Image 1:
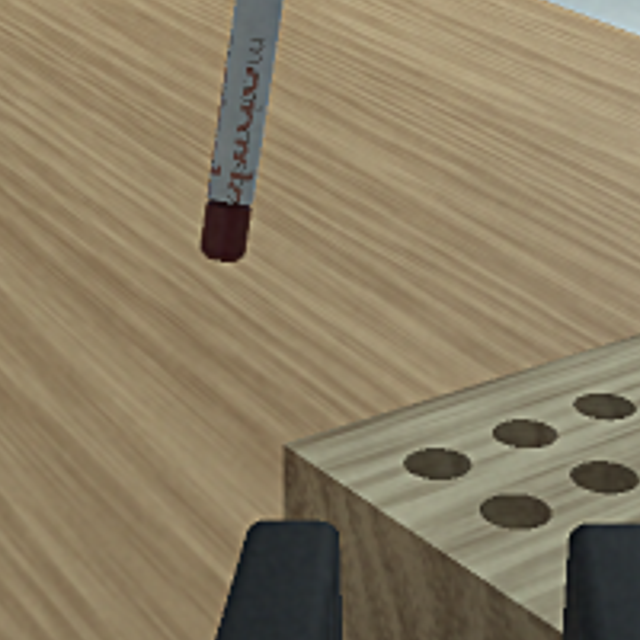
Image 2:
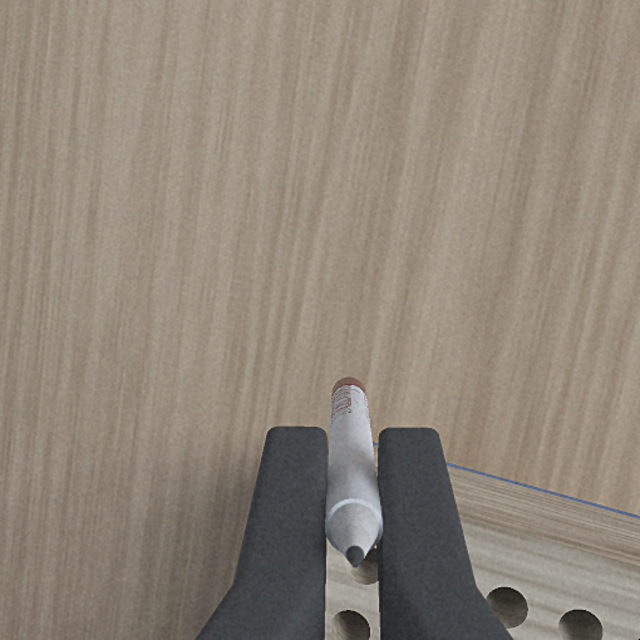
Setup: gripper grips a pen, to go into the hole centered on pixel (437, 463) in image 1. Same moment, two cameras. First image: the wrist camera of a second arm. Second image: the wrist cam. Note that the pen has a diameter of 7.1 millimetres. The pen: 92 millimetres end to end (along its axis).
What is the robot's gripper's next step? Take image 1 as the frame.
Tilt the pen's rear end 9° to the left and 10° nearer to the camera, pivoting on its leading end. Move the pen 32 mm to the right and 30 mm nearer to the camera. Then slide it straight in.
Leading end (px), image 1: (221, 258)
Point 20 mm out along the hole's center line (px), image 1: (442, 331)
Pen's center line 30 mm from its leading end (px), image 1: (250, 62)
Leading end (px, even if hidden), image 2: (348, 393)
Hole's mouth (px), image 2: (364, 564)
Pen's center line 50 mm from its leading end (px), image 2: (351, 459)
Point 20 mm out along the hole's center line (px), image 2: (345, 600)
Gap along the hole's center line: 19 mm
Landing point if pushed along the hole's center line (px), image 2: (367, 376)
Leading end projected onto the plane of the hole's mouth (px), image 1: (223, 375)
